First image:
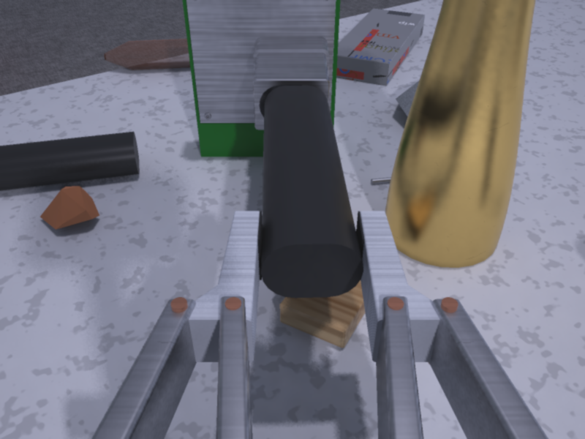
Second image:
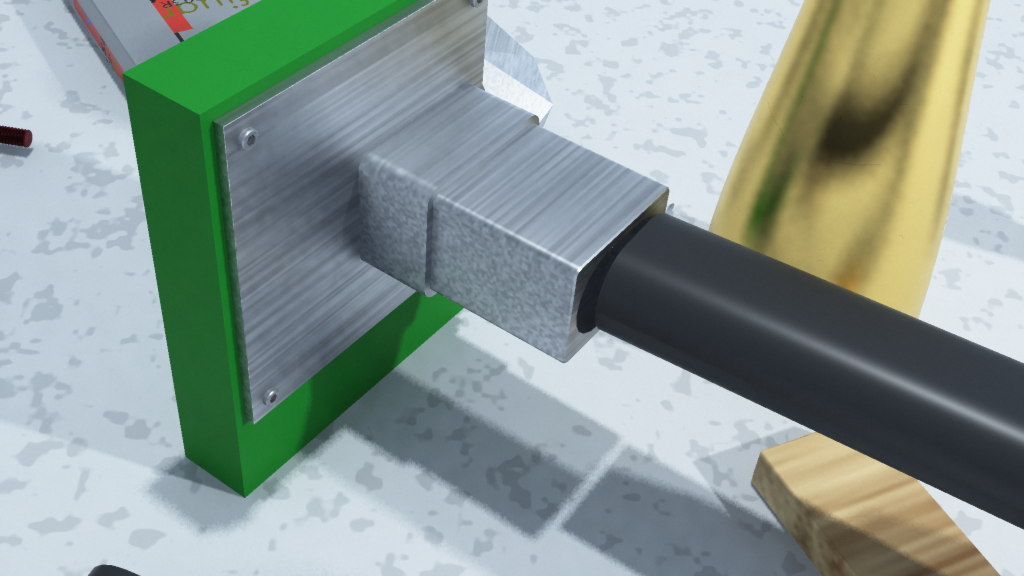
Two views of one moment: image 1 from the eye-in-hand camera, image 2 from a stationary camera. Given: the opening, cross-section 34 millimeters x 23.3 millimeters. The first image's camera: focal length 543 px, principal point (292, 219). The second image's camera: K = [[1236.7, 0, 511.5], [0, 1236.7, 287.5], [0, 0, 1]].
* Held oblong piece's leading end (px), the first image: (296, 106)
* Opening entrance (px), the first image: (291, 105)
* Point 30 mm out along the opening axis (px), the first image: (291, 133)
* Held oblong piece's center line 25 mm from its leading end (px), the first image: (298, 127)
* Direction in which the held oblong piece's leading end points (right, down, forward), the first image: [-0.03, -0.58, 0.82]
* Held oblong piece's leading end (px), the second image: (633, 271)
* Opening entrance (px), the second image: (617, 275)
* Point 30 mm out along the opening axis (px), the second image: (733, 334)
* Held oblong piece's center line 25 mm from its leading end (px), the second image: (731, 315)
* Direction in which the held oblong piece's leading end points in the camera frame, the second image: [-0.83, -0.39, 0.40]
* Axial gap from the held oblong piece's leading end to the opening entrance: 2.4 mm
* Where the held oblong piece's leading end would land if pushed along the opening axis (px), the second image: (624, 266)
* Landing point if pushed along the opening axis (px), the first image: (296, 104)

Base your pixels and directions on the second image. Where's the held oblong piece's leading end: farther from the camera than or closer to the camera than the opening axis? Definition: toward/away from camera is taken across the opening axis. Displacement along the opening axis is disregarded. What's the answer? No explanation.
Farther

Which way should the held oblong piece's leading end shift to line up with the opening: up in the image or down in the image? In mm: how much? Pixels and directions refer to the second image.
2.4 mm down

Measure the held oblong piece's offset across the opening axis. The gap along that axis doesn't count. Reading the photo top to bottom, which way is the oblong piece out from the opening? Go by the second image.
Toward the top

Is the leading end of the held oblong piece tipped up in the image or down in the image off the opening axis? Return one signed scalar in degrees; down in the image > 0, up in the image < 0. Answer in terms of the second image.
3

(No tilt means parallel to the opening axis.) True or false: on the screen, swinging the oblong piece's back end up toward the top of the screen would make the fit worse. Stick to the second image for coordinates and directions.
True

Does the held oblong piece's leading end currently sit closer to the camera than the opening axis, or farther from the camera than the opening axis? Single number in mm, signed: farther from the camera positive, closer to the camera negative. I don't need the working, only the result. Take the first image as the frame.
-0.7

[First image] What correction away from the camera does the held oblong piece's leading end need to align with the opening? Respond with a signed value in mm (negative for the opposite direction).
0.7
